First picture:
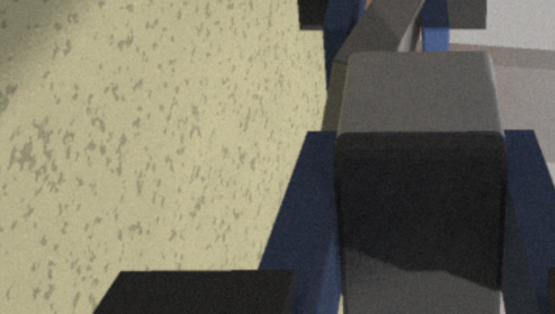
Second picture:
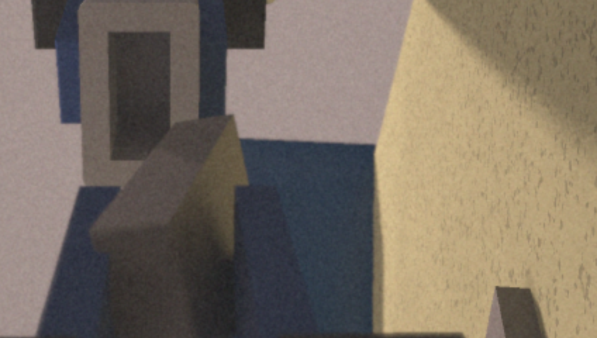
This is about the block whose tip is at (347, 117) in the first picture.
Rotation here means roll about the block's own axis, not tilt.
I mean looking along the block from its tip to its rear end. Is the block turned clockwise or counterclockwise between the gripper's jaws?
Clockwise
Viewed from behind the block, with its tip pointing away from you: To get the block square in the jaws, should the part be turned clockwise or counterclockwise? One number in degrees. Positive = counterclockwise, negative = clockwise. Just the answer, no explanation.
-12
